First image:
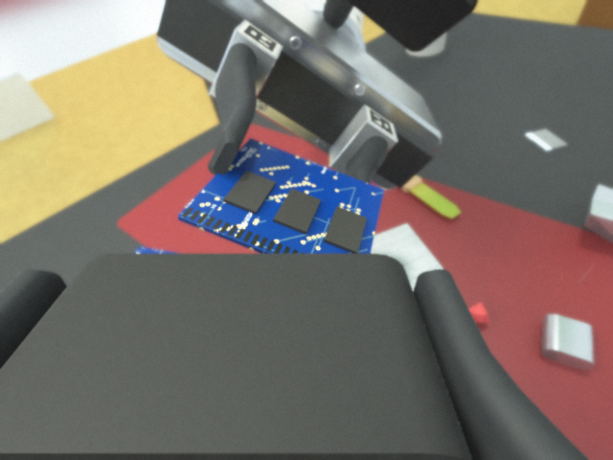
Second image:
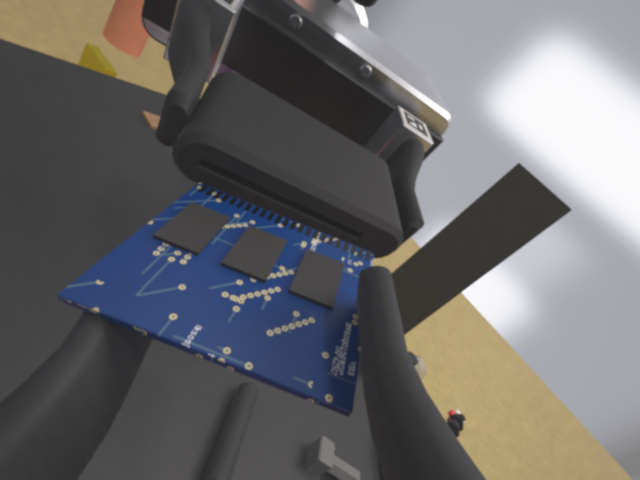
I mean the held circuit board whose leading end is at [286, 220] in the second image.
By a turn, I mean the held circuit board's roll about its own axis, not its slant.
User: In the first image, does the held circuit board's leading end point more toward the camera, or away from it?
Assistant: Toward
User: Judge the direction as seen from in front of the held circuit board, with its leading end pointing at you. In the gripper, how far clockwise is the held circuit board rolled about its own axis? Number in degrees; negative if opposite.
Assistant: -19
